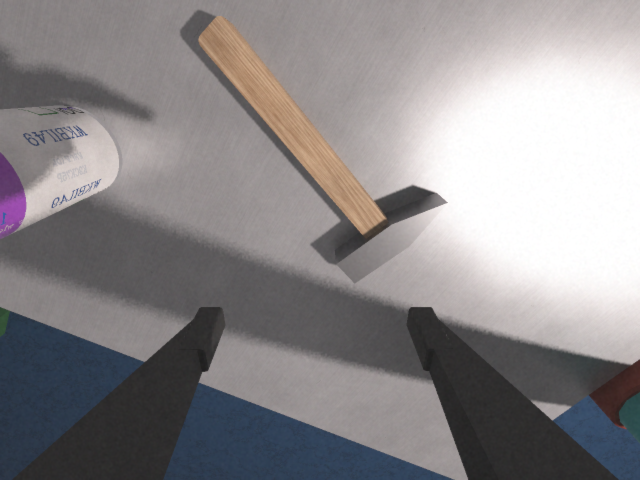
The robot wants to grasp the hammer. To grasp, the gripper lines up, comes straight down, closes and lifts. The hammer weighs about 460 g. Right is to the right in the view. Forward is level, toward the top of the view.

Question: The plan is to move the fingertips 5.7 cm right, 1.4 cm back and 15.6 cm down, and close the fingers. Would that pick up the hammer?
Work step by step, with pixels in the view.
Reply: Open fingertips: (349, 203) and (425, 203)
Their height above the table: 1.5 cm
Way in: a finger hits the hammer at (430, 212).
Answer: No
